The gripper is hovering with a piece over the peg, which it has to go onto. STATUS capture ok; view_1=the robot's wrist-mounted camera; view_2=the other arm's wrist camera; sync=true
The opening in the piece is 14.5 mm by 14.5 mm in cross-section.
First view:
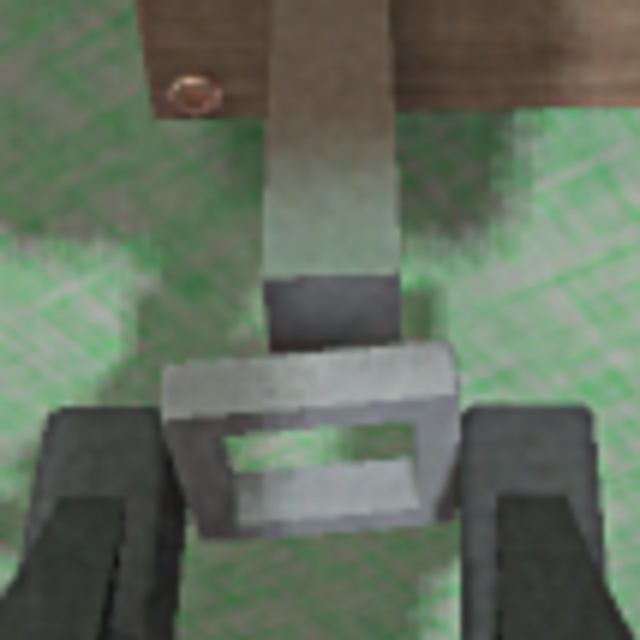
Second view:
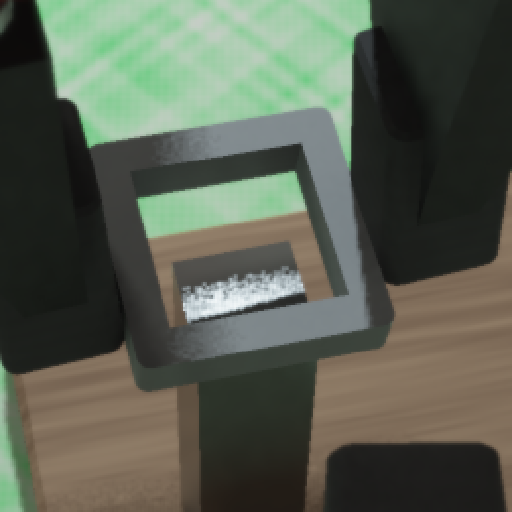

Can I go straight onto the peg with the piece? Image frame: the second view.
No. Tilt the piece's tail end 5° left and 6° to the far side, pivoting on its leading end. Move the piece 1.8 mm to the far side. Then slide it straight on.

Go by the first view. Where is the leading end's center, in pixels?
[316, 422]

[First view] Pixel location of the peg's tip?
[334, 320]

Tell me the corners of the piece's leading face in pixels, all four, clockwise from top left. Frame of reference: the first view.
[158, 363], [454, 337], [452, 471], [200, 493]

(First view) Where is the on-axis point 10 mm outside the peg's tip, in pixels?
[335, 423]

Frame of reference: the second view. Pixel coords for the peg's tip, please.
[244, 300]

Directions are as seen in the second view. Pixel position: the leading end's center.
[233, 259]

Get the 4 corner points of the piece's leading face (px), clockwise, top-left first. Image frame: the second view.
[83, 174], [321, 134], [388, 348], [137, 395]

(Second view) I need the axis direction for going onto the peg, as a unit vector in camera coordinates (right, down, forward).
[0.02, 0.55, 0.84]

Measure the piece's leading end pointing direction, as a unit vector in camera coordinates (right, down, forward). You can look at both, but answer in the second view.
[-0.06, 0.46, 0.89]

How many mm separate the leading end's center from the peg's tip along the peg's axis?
8.7 mm

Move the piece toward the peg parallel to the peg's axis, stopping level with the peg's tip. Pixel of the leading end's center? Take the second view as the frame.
[232, 317]

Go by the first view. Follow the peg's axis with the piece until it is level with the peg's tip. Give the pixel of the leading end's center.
[316, 332]
